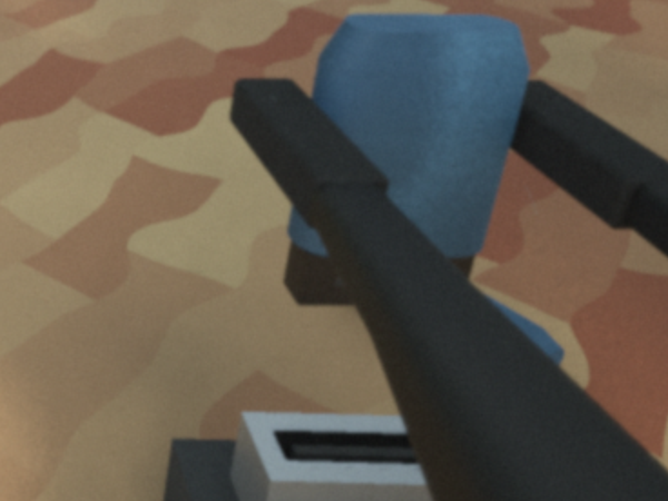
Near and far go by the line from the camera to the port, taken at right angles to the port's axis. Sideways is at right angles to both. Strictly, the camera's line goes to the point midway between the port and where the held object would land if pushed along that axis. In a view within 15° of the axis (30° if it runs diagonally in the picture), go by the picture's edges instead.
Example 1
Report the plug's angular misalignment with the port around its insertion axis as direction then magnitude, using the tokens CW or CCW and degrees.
CCW 2
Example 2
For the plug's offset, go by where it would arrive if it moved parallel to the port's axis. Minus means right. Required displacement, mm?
-3 mm
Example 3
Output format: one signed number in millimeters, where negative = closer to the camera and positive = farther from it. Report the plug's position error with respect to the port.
-3
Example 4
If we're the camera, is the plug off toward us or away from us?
toward us
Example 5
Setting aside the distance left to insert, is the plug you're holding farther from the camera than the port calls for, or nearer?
Nearer
